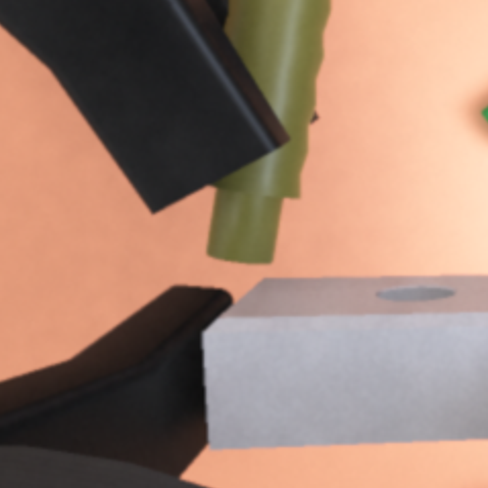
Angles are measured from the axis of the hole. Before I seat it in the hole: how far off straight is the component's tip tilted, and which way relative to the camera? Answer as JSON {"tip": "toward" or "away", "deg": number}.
{"tip": "toward", "deg": 3}
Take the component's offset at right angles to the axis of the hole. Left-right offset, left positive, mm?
22.9 mm
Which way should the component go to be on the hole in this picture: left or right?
right
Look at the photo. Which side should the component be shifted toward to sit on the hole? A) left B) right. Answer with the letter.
B
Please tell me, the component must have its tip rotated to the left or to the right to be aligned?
To the right.
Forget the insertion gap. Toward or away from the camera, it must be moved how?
Toward the camera
